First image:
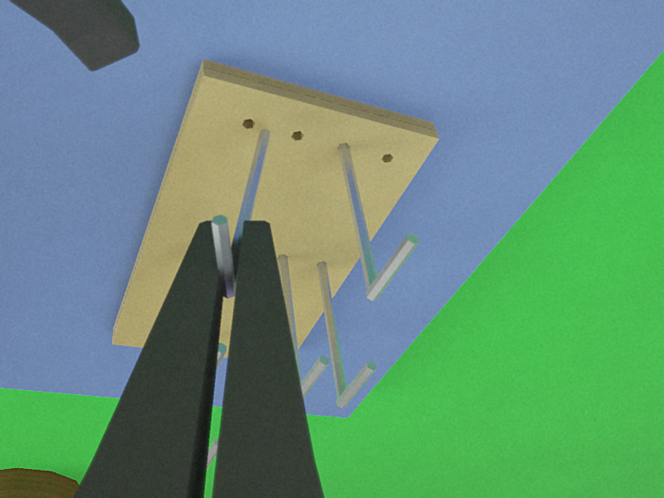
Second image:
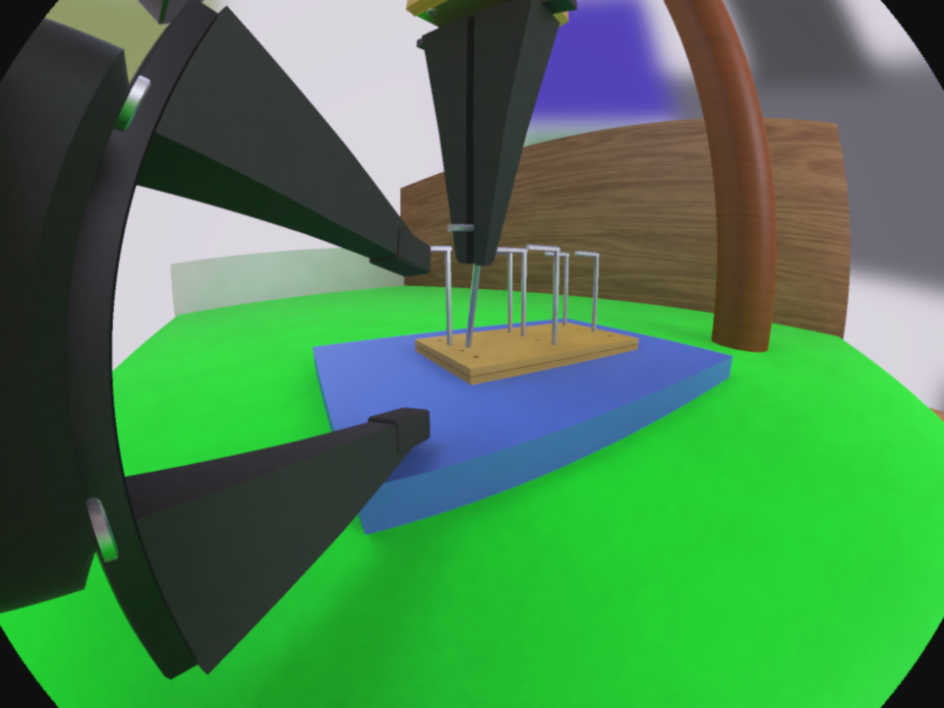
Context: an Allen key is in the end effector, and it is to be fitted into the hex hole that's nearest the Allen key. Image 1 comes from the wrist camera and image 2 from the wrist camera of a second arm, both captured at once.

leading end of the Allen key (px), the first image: x=265, y=132
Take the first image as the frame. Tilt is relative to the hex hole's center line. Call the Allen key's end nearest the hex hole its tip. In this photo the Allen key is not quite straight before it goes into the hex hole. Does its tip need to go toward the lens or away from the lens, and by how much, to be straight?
Toward the lens, 4°
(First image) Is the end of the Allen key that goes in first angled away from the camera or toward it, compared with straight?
away
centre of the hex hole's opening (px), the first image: x=248, y=123
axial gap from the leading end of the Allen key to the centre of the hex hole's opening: 4.4 mm
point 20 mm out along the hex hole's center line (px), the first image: x=252, y=172
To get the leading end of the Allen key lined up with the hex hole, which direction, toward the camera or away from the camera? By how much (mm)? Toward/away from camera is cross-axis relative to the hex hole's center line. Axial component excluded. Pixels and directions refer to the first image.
away, 0.1 mm
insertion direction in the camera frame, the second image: [0.01, 0.97, 0.25]
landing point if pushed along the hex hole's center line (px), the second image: x=468, y=355
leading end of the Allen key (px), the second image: x=468, y=346
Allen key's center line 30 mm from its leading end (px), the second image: x=474, y=288
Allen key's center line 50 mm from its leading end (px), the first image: x=234, y=262
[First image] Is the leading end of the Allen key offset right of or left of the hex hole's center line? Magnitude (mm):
right, 4.4 mm
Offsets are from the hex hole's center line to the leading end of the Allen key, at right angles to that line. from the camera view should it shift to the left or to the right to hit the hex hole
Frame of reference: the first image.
to the left
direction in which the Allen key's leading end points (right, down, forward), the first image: [0.07, -0.70, 0.71]
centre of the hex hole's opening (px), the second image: x=475, y=356
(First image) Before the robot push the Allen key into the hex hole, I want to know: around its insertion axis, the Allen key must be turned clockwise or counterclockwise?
Clockwise
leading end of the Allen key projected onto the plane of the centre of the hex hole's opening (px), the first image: x=264, y=122
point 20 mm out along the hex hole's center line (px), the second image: x=475, y=316
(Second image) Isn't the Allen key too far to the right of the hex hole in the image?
No
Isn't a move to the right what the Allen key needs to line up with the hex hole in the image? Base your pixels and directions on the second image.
Yes
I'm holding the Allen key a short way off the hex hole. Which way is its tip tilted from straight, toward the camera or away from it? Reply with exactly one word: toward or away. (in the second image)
away
